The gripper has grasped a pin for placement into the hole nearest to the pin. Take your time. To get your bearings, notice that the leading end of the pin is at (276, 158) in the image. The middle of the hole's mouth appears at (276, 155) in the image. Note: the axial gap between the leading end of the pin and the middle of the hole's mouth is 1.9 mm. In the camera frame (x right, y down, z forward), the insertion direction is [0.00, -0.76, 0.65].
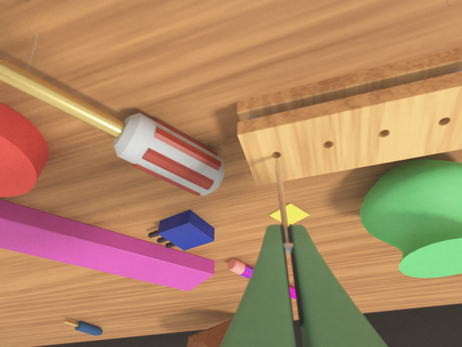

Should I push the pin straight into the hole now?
Yes. It's lined up and straight, so push it straight in.
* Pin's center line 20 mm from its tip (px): (282, 201)
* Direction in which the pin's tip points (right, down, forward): [0.00, -0.76, 0.65]
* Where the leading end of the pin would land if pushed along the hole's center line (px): (276, 155)
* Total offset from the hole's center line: 0.0001 m
